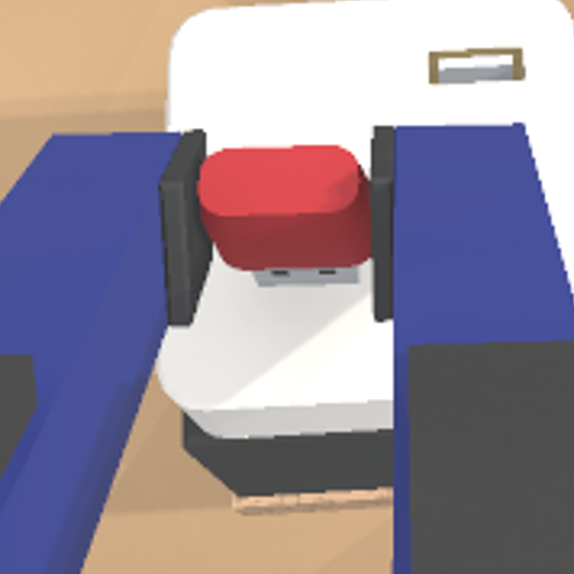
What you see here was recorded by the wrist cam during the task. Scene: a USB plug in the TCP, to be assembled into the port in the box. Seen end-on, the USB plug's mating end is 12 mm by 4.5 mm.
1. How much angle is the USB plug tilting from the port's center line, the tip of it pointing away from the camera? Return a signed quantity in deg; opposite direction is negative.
0
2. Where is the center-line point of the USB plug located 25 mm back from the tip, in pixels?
(284, 196)
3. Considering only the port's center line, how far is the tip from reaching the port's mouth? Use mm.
0 mm
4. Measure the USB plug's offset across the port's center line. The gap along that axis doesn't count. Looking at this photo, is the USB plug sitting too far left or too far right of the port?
It's sitting too far left.
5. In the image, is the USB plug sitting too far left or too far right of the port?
Left
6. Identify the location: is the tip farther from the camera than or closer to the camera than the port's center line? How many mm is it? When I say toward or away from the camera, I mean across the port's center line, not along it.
closer, 23 mm
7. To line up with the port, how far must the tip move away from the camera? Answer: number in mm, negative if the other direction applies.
+23
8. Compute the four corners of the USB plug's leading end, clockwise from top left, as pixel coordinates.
(258, 249), (360, 246), (360, 284), (257, 287)
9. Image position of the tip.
(309, 266)
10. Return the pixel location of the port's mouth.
(476, 65)
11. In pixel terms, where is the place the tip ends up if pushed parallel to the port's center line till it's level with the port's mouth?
(309, 267)
